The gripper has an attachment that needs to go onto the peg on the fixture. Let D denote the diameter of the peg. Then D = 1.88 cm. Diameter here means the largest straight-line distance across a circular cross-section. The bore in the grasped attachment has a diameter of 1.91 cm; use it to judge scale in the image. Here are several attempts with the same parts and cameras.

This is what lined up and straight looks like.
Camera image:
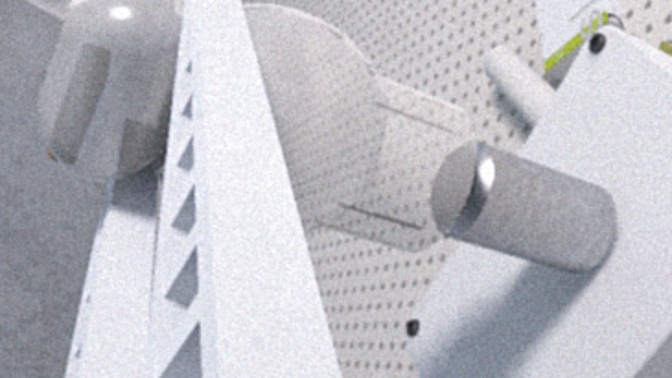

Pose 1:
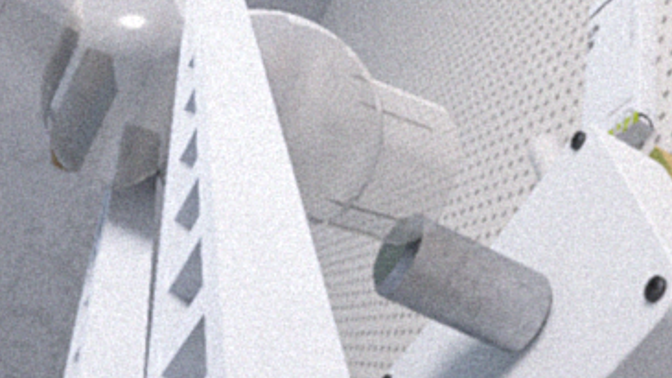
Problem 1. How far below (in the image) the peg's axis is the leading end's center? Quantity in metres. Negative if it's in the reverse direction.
-0.0154

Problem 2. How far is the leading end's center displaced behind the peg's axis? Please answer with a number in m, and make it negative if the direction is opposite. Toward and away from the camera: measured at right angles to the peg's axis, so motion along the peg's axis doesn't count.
-0.0085
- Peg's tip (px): (391, 250)

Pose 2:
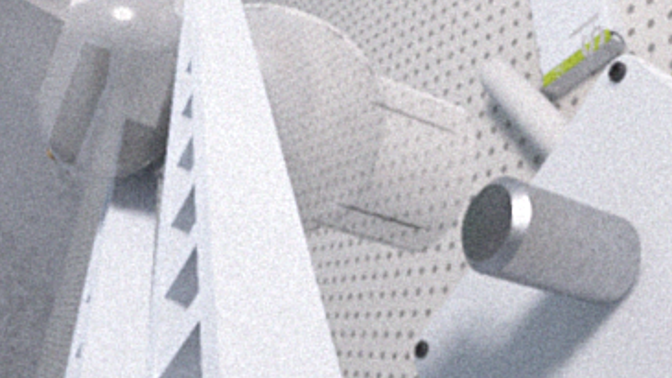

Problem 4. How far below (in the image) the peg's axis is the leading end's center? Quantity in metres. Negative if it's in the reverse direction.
-0.0044

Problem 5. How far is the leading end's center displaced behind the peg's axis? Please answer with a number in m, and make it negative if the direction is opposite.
0.0052
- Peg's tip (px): (486, 222)

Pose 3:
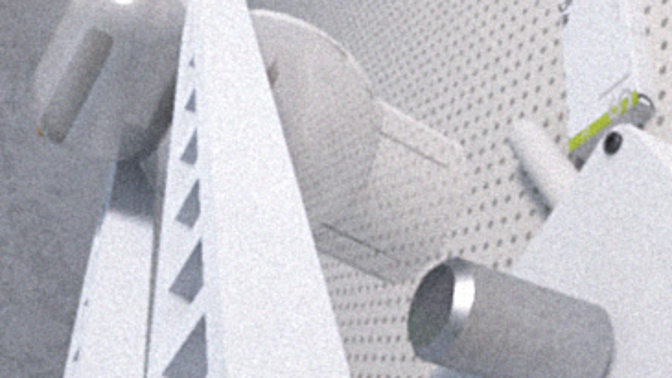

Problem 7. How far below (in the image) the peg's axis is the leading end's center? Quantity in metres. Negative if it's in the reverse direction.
-0.0147

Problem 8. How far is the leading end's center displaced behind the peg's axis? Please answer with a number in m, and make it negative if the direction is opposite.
0.0097
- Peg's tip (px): (430, 305)

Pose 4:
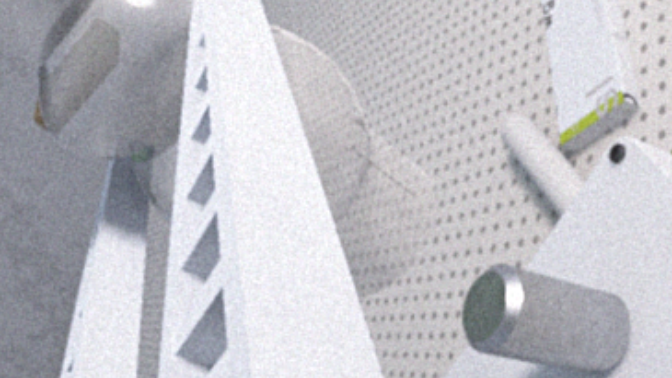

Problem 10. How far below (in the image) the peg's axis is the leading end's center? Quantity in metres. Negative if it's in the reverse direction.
-0.0088

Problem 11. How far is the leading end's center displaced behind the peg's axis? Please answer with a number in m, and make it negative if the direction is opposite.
0.0019
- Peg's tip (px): (483, 306)

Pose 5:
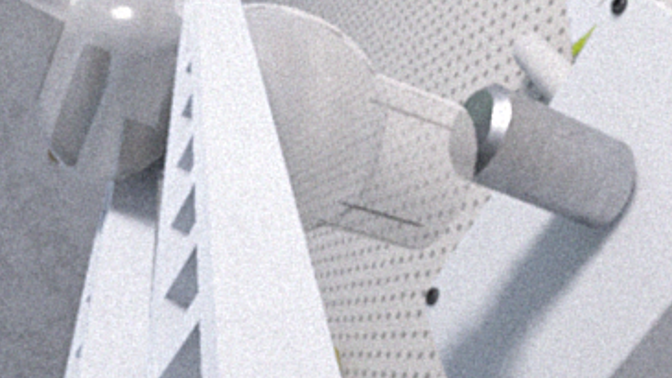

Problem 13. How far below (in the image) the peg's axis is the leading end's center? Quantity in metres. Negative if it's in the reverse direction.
0.0110
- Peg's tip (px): (470, 126)

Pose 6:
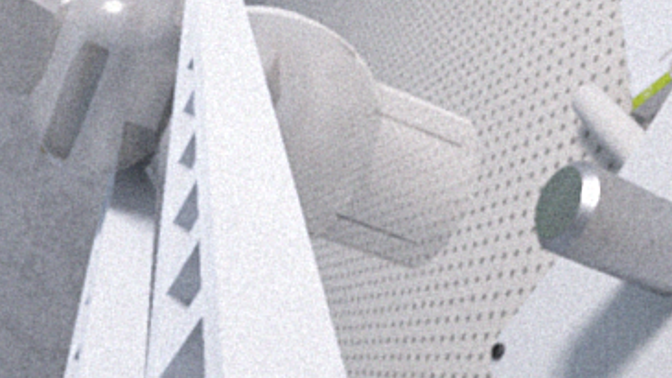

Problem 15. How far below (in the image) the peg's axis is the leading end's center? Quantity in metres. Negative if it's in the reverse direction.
0.0070

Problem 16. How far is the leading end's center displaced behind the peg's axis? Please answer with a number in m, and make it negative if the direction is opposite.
-0.0019
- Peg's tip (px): (558, 202)

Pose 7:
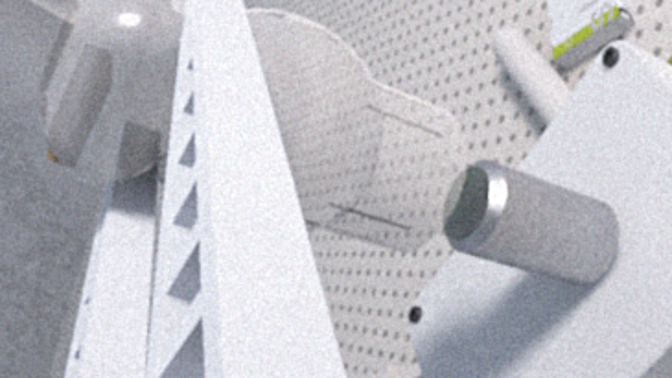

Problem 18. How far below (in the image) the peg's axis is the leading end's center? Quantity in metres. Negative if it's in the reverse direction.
-0.0014

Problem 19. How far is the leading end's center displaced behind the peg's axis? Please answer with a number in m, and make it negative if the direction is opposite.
0.0019
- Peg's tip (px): (465, 203)
